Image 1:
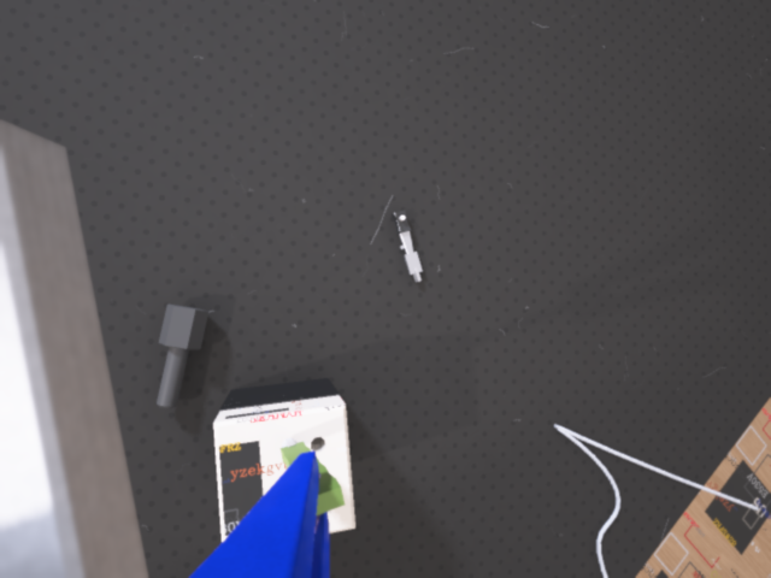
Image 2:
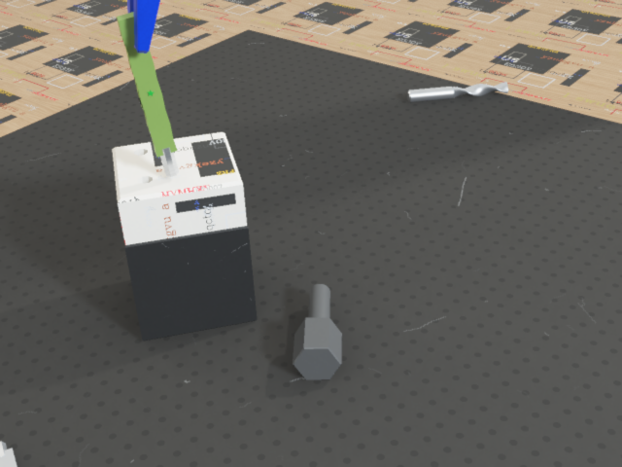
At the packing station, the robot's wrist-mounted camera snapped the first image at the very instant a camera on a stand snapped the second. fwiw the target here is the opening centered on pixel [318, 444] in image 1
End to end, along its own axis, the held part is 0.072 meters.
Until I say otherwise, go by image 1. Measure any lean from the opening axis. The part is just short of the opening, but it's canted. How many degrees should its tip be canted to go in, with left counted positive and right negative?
-7°

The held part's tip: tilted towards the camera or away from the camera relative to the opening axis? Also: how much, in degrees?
Away, 4°

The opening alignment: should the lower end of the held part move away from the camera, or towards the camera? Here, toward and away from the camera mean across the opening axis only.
Away

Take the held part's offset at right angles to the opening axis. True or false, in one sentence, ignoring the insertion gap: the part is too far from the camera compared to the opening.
False, it is not too far from the camera.
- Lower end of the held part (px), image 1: [289, 445]
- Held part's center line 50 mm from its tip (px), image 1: [311, 478]
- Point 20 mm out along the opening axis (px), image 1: [322, 460]
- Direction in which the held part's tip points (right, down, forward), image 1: [-0.33, 0.15, 0.93]
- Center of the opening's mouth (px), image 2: [145, 179]
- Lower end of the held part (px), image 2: [172, 173]
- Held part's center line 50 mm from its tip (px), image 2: [142, 68]
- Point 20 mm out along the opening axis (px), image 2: [138, 137]
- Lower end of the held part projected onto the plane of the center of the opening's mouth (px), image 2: [173, 178]
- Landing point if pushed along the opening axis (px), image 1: [289, 443]

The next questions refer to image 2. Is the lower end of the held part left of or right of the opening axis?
Right
